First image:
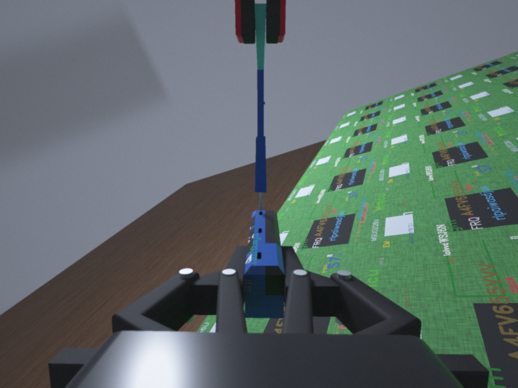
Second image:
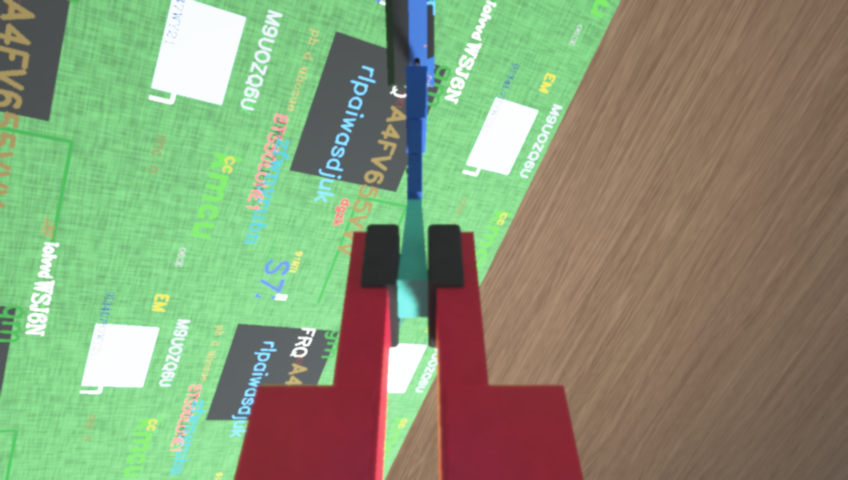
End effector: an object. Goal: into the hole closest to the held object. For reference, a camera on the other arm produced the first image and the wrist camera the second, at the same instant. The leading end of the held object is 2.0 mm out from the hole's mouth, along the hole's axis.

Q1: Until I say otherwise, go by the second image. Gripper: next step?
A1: It's lined up and straight, so guide it straight in.
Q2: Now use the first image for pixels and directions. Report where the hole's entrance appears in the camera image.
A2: (260, 213)
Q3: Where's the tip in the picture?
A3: (260, 209)
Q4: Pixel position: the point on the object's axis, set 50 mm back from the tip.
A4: (260, 118)
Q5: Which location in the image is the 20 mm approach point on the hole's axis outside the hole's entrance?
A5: (260, 178)
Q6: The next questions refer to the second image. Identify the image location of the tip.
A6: (417, 70)
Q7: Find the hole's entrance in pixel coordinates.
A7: (417, 67)
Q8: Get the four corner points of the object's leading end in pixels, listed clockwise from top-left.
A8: (415, 63), (418, 63), (418, 76), (415, 76)
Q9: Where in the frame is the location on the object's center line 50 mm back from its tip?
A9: (415, 154)
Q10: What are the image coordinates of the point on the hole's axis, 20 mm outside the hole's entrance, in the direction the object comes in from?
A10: (416, 95)
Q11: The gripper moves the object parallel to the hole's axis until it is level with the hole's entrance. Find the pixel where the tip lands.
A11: (417, 67)
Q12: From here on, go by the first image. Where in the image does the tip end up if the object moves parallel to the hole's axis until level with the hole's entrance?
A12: (260, 213)
